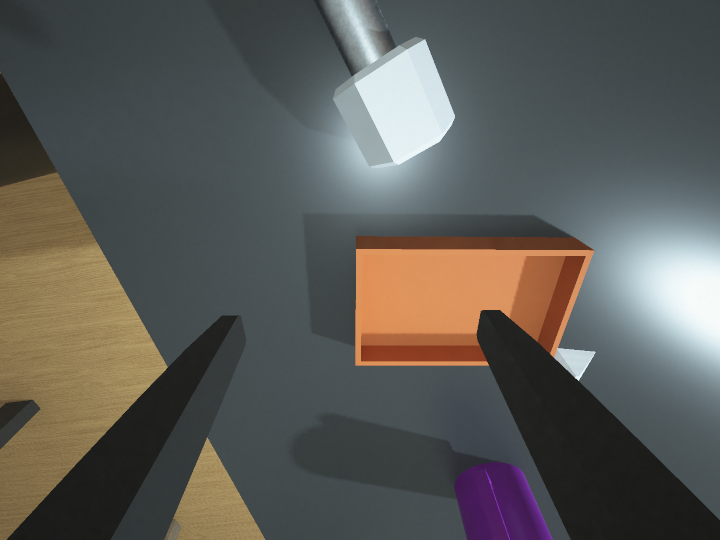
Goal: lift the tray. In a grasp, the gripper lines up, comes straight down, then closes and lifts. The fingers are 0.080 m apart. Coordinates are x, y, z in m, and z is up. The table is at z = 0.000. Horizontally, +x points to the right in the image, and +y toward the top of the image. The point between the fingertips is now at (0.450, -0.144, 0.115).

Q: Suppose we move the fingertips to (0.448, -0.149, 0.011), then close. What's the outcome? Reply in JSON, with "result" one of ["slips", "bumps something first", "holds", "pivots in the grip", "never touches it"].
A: {"result": "never touches it"}

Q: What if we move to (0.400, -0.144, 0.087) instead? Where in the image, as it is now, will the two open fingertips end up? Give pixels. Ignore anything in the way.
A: (143, 285) and (335, 281)

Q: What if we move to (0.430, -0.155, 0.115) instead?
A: (193, 352) and (419, 347)

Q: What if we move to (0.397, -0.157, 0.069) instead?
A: (166, 289) and (332, 285)

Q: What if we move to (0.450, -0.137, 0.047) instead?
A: (281, 233) and (437, 229)

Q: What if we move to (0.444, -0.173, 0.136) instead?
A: (220, 438) and (466, 433)

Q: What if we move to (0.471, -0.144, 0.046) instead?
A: (323, 245) and (475, 242)
